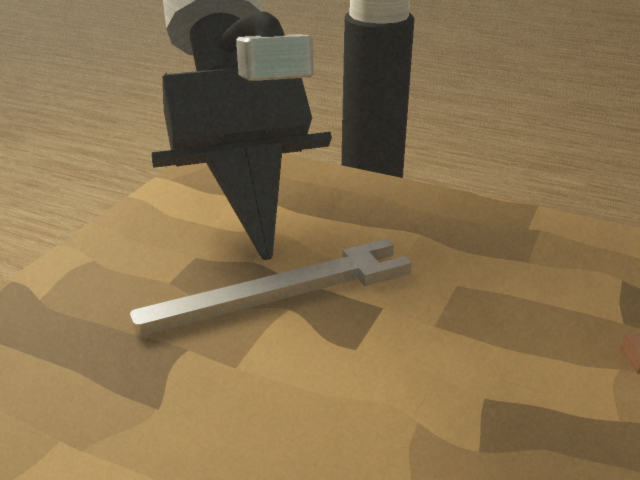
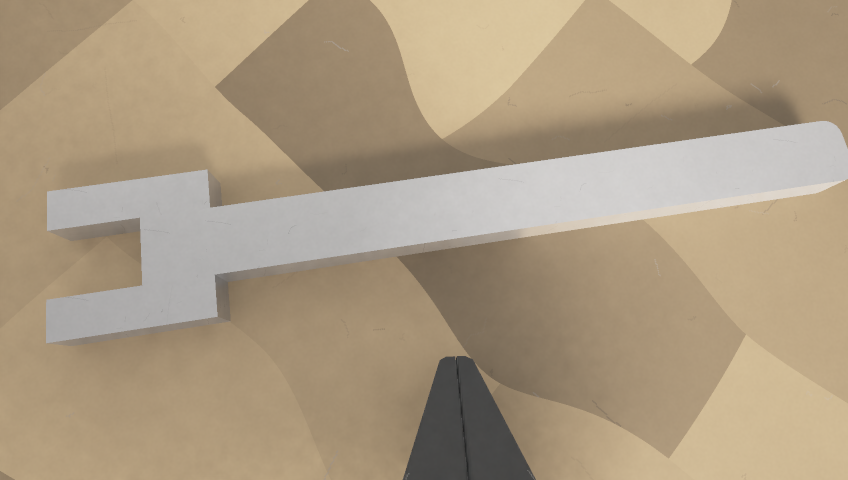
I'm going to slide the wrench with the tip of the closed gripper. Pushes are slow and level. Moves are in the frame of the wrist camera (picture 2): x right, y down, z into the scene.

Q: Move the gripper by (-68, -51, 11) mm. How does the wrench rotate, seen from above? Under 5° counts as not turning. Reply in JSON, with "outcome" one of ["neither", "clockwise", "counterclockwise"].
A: {"outcome": "clockwise"}

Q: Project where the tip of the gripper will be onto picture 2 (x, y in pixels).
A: (161, 134)

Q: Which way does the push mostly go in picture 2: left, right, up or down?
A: left
